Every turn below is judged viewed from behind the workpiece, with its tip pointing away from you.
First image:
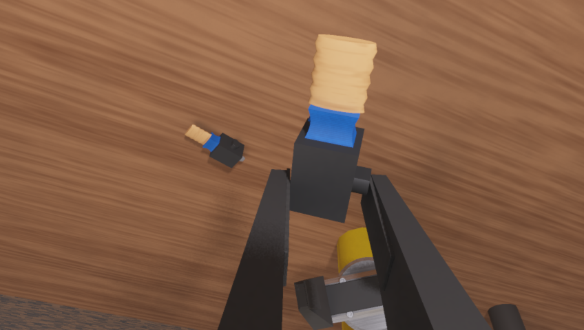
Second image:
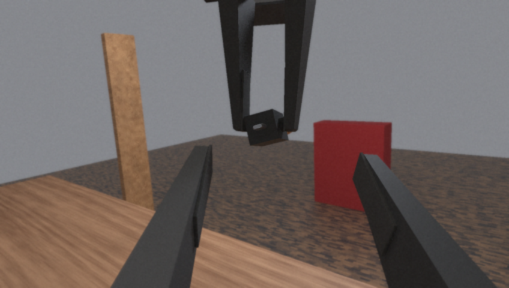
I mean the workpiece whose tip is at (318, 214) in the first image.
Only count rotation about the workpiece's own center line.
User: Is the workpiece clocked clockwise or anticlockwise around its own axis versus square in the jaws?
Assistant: clockwise
